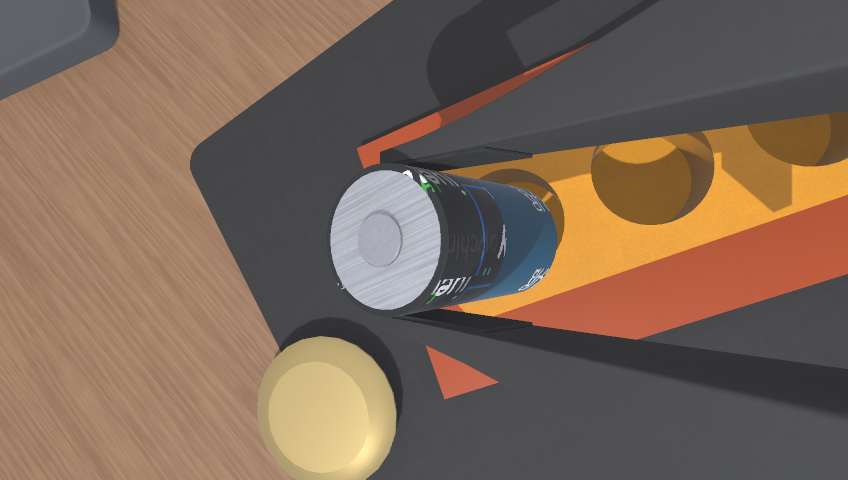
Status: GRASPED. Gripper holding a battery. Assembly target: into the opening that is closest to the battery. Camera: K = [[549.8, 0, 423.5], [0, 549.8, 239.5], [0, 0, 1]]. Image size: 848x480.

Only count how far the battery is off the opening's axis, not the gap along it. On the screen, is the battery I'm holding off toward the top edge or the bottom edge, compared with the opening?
bottom
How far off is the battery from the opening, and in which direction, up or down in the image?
5.7 mm down
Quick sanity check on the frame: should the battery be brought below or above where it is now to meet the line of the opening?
Above
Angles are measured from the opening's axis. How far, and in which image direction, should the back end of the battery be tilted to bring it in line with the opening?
18° to the right
